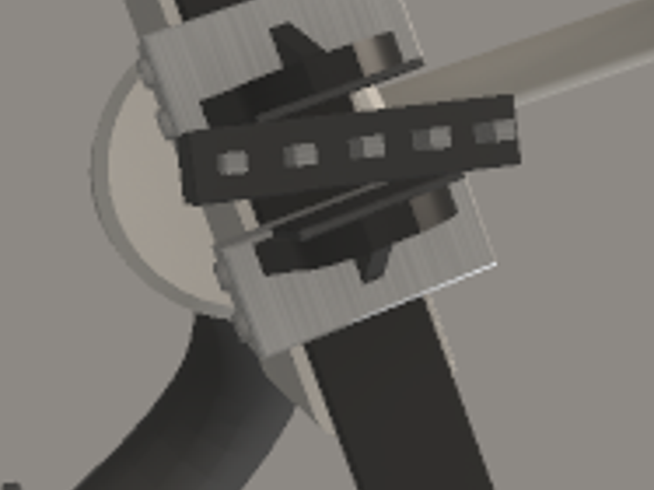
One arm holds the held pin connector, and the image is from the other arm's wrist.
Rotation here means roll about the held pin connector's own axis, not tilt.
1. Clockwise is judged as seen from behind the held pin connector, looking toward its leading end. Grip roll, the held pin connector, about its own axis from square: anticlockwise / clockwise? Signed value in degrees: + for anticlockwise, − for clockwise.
13
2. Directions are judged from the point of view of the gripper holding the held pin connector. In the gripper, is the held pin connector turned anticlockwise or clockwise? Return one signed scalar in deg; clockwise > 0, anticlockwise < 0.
-13
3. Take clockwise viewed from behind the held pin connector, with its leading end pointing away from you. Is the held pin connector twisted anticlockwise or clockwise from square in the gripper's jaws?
anticlockwise
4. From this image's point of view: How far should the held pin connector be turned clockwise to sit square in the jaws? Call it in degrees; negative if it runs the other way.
-13
